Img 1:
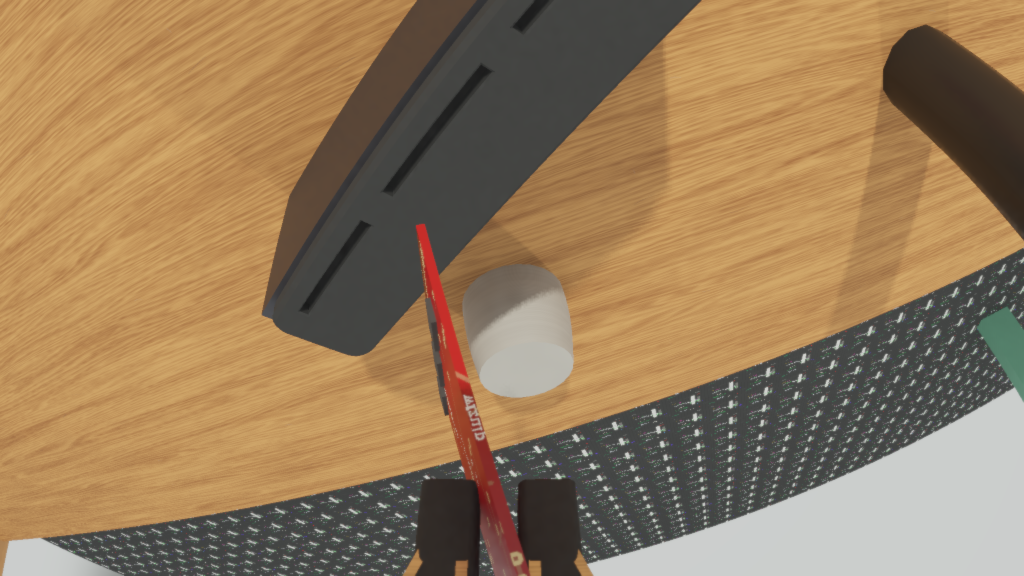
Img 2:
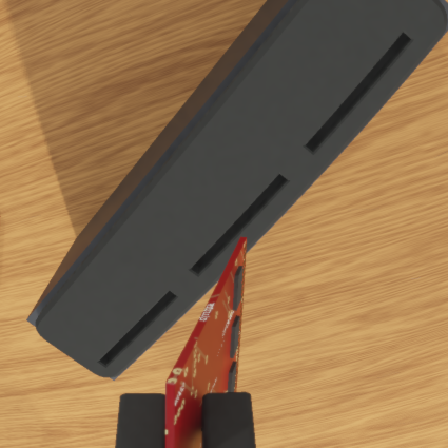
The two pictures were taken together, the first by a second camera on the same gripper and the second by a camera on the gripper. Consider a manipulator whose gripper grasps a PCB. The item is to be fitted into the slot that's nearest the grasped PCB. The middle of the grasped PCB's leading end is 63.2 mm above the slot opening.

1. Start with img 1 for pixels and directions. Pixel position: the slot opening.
x=433, y=135
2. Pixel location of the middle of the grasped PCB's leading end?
x=430, y=306
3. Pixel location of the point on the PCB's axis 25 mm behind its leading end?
x=458, y=409
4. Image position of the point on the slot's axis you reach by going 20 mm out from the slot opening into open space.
x=435, y=173
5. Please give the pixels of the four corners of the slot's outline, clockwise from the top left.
x=481, y=65, x=492, y=72, x=392, y=197, x=382, y=192
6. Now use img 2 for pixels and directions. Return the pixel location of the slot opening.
x=237, y=227
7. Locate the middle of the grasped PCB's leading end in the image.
x=239, y=320
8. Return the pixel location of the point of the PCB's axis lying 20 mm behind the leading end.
x=222, y=361
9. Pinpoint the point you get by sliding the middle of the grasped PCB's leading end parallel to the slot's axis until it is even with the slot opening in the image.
x=246, y=217
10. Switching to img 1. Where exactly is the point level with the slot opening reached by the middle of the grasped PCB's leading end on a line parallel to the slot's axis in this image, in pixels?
x=423, y=148
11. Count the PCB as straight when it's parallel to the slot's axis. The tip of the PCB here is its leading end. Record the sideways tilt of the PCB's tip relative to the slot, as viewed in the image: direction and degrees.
Left, 9°
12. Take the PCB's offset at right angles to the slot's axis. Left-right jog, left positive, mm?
-3.0 mm
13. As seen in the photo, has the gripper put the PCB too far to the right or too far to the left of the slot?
It has put it too far to the left.
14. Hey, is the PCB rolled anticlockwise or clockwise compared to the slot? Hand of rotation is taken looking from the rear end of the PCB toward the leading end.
Anticlockwise
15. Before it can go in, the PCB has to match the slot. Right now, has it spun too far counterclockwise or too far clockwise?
counterclockwise
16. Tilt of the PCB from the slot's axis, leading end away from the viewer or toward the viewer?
Toward
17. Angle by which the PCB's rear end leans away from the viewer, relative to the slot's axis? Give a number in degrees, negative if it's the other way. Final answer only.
+5
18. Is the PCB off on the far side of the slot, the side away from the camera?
Yes
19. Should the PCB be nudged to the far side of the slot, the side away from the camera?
No
